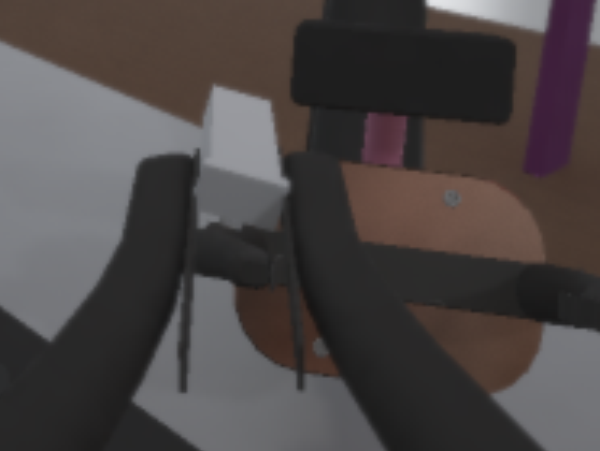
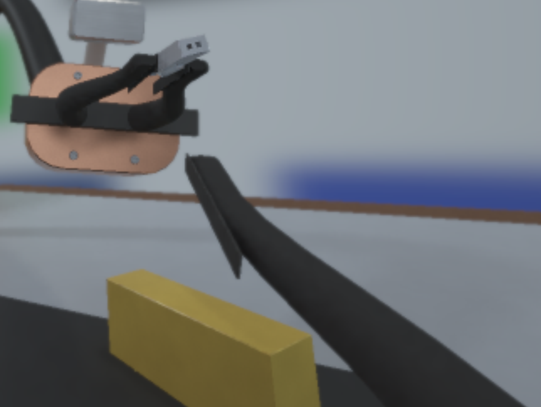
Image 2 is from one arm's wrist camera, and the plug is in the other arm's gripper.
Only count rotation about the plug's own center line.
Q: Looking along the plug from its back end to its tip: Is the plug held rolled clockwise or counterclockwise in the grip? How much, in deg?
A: 17.8 degrees clockwise
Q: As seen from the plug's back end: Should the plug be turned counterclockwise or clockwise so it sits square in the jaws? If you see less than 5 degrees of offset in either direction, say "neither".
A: counterclockwise
